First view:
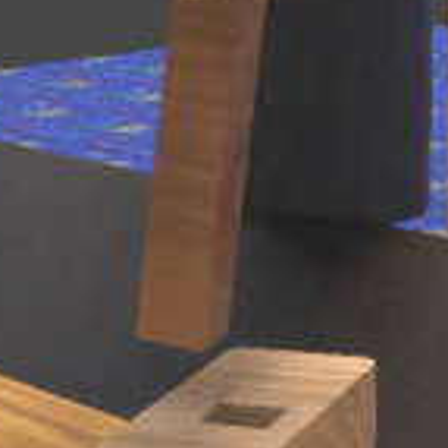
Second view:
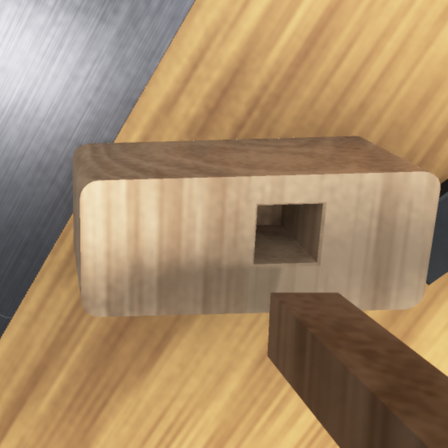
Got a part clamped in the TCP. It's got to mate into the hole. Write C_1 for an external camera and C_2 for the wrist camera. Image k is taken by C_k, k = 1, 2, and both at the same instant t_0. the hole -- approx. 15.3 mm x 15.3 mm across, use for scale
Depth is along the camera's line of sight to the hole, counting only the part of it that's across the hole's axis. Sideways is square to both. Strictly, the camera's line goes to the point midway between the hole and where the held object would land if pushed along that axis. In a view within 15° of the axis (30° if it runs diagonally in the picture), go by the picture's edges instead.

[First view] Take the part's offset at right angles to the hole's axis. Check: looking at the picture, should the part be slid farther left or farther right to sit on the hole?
Farther right

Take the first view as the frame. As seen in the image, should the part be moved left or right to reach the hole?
Right

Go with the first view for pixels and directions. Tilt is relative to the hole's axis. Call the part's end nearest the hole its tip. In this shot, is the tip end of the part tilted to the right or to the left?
It's tilted to the left.

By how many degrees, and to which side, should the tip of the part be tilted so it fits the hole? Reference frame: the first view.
7° to the right

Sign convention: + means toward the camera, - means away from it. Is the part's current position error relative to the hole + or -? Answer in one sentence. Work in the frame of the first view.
The error is -.

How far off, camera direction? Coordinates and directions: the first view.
7.0 mm too far from the camera.

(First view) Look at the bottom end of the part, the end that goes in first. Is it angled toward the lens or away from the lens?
away

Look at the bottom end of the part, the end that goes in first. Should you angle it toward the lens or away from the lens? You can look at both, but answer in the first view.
toward

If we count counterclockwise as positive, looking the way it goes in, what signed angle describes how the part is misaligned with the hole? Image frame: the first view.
-2°
